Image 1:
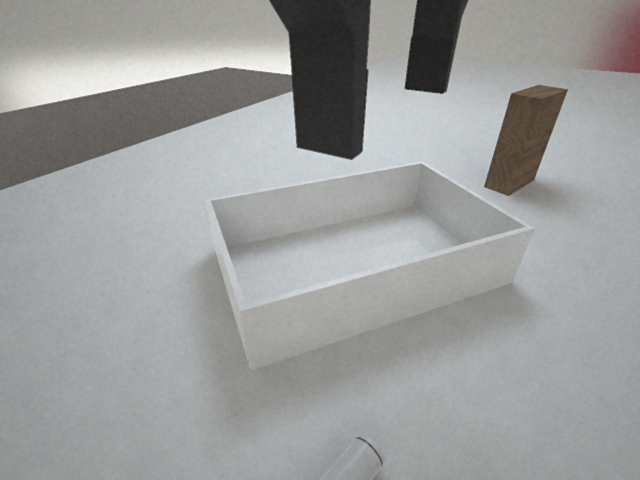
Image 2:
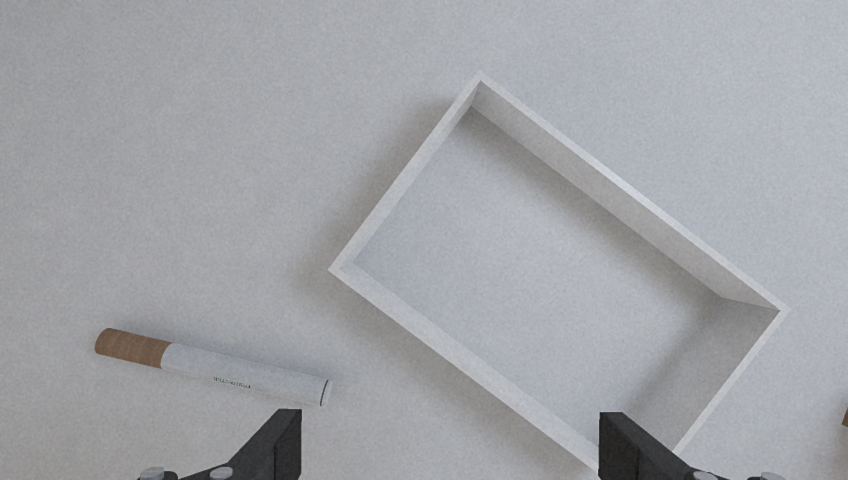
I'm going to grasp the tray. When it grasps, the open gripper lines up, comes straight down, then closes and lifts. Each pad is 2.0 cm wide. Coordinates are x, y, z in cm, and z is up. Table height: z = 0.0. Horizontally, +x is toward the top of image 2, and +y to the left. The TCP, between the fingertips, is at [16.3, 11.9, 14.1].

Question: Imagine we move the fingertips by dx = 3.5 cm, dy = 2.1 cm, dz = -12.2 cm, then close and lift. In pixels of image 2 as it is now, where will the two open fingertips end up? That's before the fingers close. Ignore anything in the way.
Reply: [321, 284] and [481, 286]

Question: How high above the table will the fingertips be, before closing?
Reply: 1.8 cm

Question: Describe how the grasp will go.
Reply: It's held firmly, and lifts cleanly.
